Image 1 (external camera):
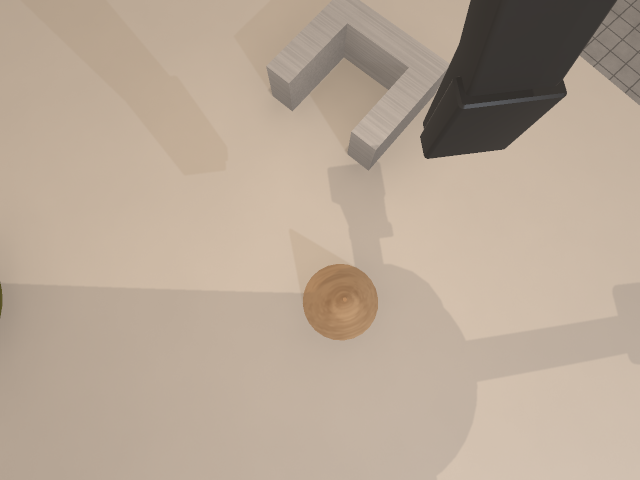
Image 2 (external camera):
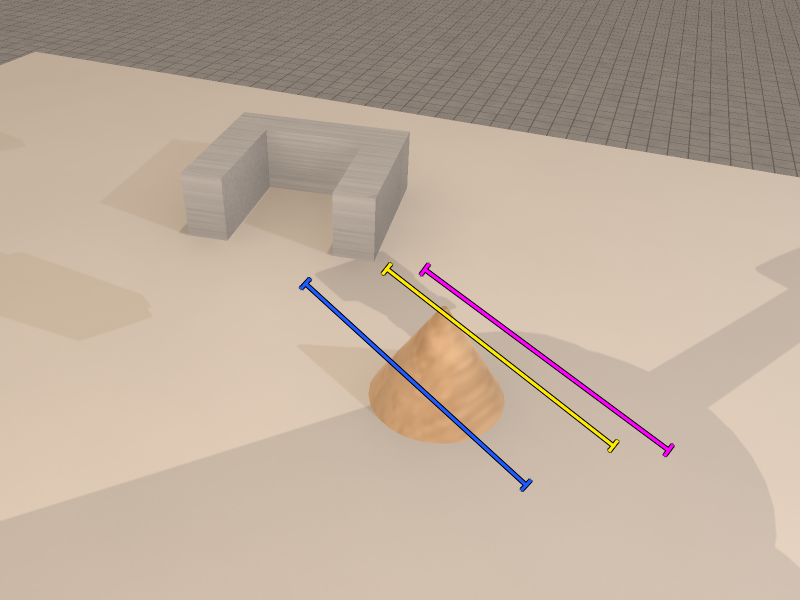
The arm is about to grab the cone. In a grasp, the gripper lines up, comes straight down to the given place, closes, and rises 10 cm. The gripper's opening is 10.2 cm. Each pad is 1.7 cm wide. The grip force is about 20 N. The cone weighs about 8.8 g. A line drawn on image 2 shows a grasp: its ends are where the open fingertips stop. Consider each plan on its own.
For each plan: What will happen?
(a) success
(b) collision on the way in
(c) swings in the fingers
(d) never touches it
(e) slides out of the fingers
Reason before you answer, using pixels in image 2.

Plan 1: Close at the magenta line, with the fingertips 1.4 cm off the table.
Open fingertips: (424, 269) and (668, 450)
Way in: clear.
Between the pads: nothing. They close 0.5 cm to the side of it.
Answer: d

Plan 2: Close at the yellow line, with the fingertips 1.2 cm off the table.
Open fingertips: (386, 268) and (613, 445)
Way in: clear.
The fingers overlap it by 0.7 cm from their tips.
They meet a corner or a slope.
That's too steep for friction to hold.
Answer: e
